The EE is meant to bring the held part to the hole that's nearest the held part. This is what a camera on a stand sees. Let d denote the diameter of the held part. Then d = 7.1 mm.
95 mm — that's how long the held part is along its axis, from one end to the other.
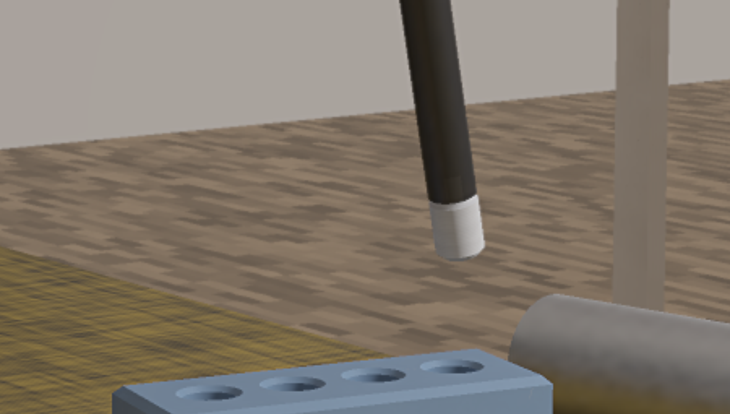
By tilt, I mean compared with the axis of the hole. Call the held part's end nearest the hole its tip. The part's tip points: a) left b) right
b

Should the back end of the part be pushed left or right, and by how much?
Right, 8°

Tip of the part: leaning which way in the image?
Right

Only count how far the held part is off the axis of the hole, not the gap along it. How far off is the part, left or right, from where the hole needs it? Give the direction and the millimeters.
1.1 mm right

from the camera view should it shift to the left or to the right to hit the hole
to the left

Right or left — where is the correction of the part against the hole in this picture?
Left

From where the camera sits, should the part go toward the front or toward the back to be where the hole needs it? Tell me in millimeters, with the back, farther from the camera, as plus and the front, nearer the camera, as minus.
-1.8 mm

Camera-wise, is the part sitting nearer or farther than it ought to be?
farther

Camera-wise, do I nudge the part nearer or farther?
nearer

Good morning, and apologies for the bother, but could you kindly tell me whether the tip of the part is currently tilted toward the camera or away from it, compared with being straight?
Away
